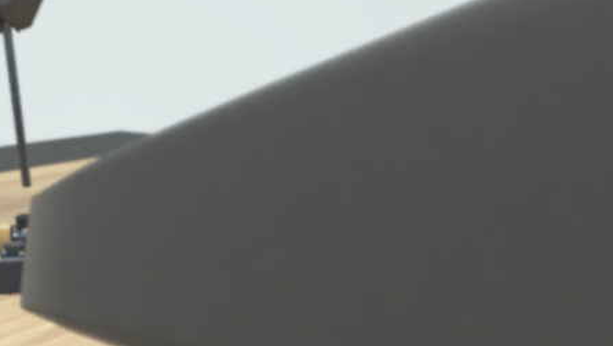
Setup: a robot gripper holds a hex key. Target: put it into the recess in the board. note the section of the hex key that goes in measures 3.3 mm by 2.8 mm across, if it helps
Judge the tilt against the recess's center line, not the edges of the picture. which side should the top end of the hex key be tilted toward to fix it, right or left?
right

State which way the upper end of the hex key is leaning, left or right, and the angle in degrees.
Left, 4 degrees

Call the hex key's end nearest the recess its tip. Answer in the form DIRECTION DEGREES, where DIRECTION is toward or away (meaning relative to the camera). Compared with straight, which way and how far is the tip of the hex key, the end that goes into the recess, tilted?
toward 6

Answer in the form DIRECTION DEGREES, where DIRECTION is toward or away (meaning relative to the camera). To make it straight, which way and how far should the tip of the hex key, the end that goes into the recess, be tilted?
away 6

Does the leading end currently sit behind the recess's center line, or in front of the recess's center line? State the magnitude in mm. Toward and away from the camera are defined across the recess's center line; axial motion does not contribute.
Hard to tell from this view: somewhere between 8 mm in front and 2 mm behind. I'd look again from closer, or from another side.

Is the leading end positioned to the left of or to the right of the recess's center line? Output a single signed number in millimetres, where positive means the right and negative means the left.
2

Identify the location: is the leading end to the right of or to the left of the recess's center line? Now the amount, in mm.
right, 2 mm
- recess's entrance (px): (23, 215)
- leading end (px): (27, 187)
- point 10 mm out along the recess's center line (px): (22, 186)
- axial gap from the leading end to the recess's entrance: 11 mm
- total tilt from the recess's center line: 7°
